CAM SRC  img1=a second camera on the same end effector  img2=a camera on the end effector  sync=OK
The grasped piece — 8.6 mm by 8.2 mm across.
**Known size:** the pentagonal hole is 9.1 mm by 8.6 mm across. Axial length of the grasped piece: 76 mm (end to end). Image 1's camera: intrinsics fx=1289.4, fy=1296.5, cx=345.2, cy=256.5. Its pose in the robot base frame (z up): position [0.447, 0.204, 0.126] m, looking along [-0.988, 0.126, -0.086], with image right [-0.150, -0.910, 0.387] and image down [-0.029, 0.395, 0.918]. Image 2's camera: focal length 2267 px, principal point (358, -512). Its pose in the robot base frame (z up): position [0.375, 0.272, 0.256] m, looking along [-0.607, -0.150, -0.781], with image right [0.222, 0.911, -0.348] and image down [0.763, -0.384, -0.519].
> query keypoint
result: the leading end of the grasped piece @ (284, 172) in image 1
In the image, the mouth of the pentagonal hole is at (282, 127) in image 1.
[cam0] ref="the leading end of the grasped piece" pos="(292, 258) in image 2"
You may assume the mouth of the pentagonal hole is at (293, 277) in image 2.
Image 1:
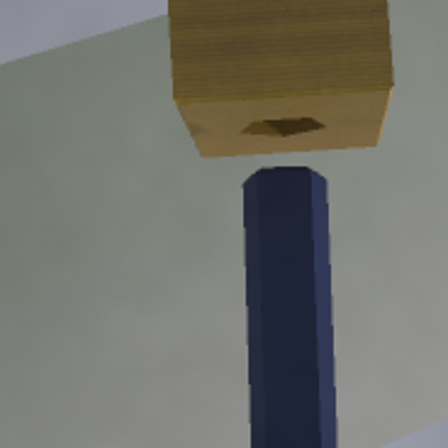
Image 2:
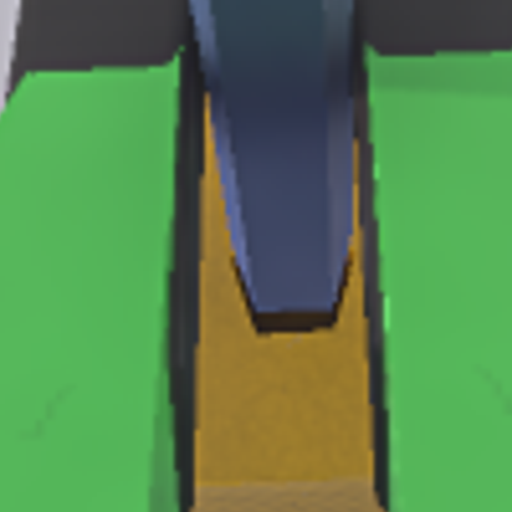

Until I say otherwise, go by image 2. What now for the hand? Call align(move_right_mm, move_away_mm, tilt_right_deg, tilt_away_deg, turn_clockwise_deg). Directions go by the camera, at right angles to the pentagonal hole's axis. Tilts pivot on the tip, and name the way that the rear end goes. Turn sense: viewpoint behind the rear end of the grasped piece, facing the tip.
align(-0.2, 0.0, -2, 2, 0)
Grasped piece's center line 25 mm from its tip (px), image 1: (293, 423)
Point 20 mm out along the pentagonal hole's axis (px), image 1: (296, 325)
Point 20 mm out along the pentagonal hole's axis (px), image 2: (277, 190)
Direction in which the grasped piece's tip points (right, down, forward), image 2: [0.00, 0.54, 0.84]
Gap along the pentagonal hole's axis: 4.6 mm
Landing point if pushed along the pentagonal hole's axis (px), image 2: (295, 276)
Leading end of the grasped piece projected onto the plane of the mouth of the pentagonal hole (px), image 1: (281, 127)
